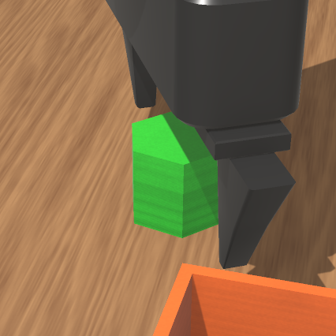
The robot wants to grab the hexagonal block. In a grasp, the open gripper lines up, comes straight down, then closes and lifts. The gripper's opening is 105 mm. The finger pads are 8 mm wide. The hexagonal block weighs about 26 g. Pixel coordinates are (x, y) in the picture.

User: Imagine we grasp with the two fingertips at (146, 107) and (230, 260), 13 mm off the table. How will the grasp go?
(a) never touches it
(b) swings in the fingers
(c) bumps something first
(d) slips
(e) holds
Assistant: e
